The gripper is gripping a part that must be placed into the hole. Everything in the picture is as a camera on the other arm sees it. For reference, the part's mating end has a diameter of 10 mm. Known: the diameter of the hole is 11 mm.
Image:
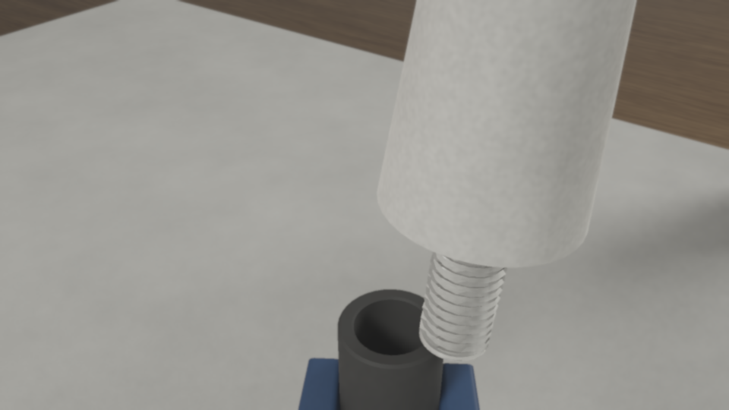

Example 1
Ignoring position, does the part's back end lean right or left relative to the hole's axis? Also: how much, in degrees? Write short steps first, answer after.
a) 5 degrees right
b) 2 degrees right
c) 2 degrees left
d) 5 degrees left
Tip at (453, 337)
30 mm back along its center line: (492, 148)
If it were straight, that would be at (472, 156)
The difference has a component of 21.0 px right
At about 8.75 px/mm, that's 21.0 / 8.75 = 2.4 mm
Its back end leans asin(2.4 / 30) = 5° that way, so its tip points left
So: a
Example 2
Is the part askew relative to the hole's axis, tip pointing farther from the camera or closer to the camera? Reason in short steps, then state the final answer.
If it were straight, the part would be seen about 43° from end-on
It's seen about 48° from end-on
Its back end leans 48 - 43 = 5° farther from the camera, so its tip points closer to the camera
So: Closer
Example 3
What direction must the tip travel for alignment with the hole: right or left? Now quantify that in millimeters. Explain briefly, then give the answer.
Tip at (453, 337), hole at (391, 324)
Gap along the axis ≈ 0.6 mm
Pushed straight in, it lands at (452, 341)
Its miss has a component of 62.0 px right
Scale that way ≈ 7.06 px/mm
Offset = 62.0 / 7.06 = 8.8 mm
So: Left, 8.8 mm
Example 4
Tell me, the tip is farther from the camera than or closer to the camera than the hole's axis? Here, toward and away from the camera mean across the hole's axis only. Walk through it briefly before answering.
Tip at (453, 337), hole at (391, 324)
Gap along the axis ≈ 0.6 mm
Pushed straight in, it lands at (452, 341)
Its miss has a component of 11.3 px closer to the camera
Scale that way ≈ 5.17 px/mm
Offset = 11.3 / 5.17 = 2.2 mm
So: Closer
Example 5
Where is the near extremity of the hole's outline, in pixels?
(388, 353)
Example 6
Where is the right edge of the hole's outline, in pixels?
(429, 327)
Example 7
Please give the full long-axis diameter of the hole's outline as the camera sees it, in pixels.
76 px
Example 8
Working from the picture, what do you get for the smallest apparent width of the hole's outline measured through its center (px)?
55 px
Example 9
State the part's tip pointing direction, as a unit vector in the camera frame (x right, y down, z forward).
[-0.09, 0.84, 0.53]
